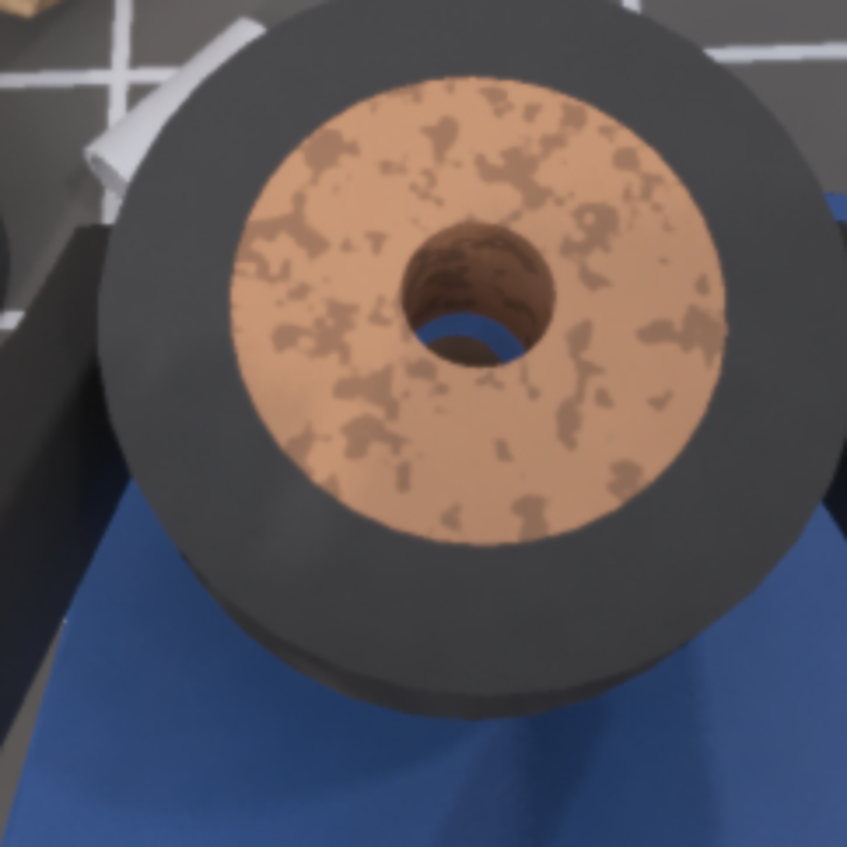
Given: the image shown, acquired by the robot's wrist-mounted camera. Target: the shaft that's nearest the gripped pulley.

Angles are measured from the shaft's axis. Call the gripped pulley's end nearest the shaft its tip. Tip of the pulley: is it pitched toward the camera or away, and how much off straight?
Away, 5°
